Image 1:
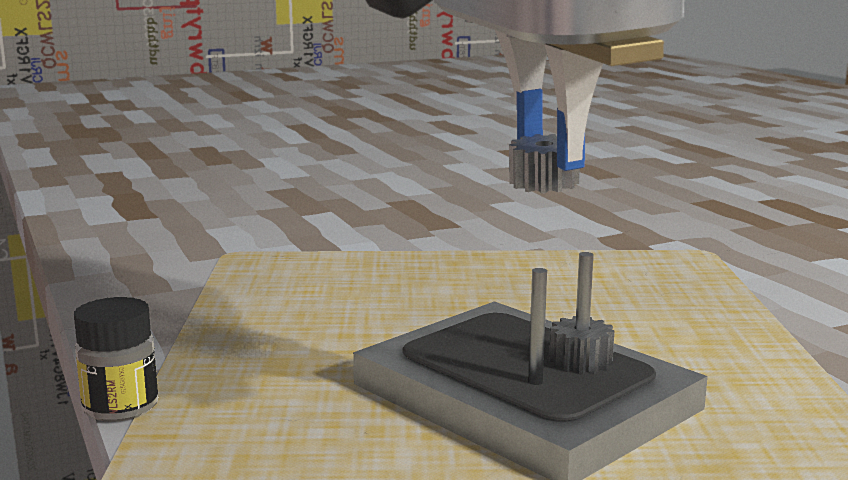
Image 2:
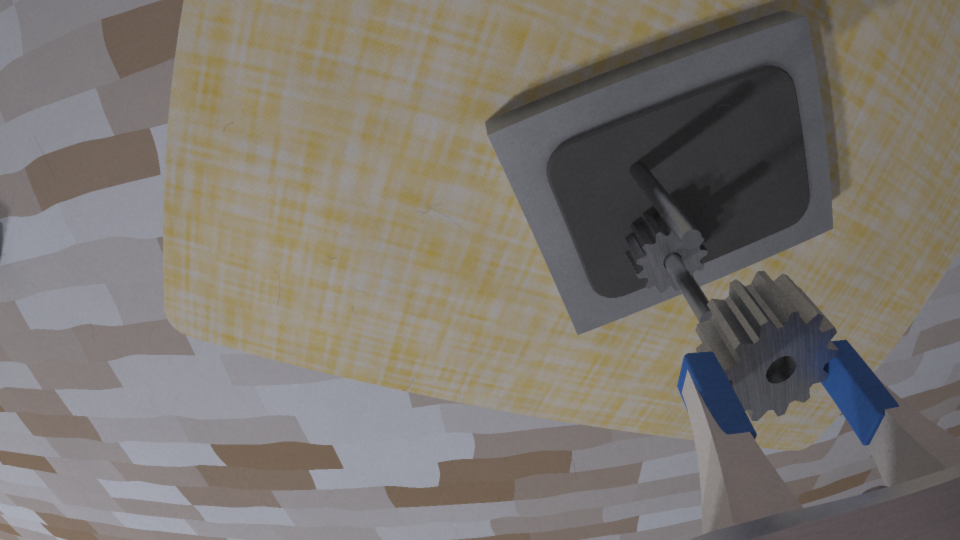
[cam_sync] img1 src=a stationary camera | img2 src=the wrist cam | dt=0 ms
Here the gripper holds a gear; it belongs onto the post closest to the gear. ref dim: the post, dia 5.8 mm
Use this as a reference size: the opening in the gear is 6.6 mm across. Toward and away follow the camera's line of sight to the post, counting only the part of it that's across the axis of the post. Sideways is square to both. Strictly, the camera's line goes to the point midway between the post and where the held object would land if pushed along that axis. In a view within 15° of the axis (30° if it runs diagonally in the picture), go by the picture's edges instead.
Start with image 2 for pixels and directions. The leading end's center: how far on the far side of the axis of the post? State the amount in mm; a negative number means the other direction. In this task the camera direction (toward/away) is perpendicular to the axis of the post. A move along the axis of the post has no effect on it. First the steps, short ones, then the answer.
Image 2: leading end at (751, 325), post at (691, 239)
Image 1: leading end at (544, 181), post at (539, 270)
Let g be the gap along the axis, d the offset away from image 2's camera, and s the offset to the right in image 2
s ≈ -0.1 mm
In image 2 it looks 22.1 mm out along the axis: 0.62 g + 0.79 d = 22.1
In image 1 it looks 33.0 mm out along the axis: 0.95 g + 0.31 d + 0.11 s = 33.0
Solving: g = 34.4 mm, d = 0.9 mm
Answer: 0.9

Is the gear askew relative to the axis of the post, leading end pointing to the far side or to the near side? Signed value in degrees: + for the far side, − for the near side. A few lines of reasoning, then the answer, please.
If it were straight, the gear would be seen about 49° from end-on
It's seen about 44° from end-on
Its tail end leans 49 - 44 = 5° to the near side, so its leading end points to the far side
Answer: 5
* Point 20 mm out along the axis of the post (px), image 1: (541, 220)
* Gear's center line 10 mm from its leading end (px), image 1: (544, 156)
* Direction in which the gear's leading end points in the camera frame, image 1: [0.05, 0.93, 0.37]
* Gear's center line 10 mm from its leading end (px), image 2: (771, 354)
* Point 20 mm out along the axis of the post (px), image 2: (722, 283)
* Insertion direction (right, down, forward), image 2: [-0.04, -0.54, 0.84]
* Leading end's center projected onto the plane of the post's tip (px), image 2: (692, 242)
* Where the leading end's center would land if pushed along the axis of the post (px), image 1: (541, 269)
